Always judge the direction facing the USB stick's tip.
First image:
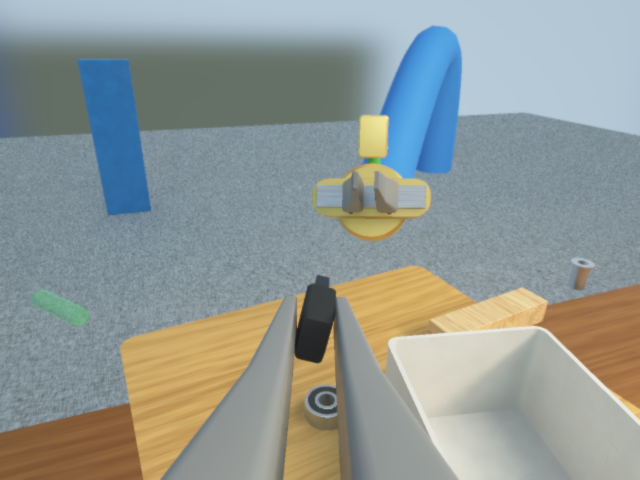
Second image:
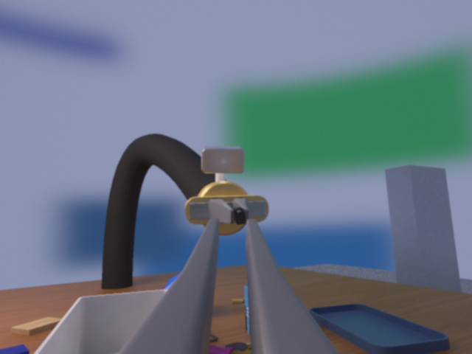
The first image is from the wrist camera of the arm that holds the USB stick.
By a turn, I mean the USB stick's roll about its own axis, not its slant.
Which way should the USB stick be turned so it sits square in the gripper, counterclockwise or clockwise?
Clockwise
